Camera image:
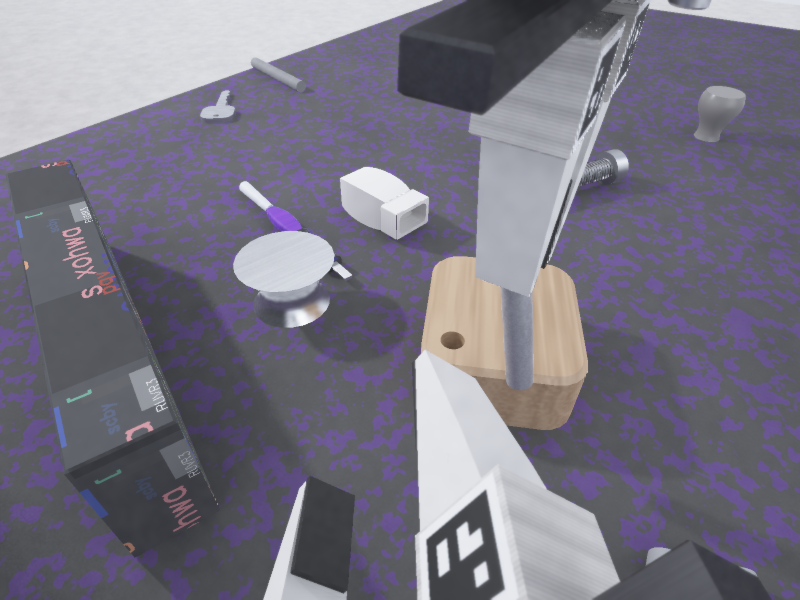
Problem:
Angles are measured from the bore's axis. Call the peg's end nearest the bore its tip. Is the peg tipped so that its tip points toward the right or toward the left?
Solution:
Its tip points toward the right.
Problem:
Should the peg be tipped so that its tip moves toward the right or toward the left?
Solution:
Its tip should move toward the left.
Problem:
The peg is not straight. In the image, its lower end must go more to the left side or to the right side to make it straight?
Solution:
left
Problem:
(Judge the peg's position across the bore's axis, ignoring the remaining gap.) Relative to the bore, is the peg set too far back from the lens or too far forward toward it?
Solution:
Too far forward toward the lens, 15.3 mm.
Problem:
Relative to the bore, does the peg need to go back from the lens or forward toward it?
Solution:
Back from the lens, 15.3 mm.
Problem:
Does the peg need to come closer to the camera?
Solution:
No.
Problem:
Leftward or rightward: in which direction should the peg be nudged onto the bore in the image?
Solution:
Leftward
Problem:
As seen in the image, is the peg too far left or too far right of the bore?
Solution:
Too far right
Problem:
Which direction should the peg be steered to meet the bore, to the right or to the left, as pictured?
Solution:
It should be steered to the left.
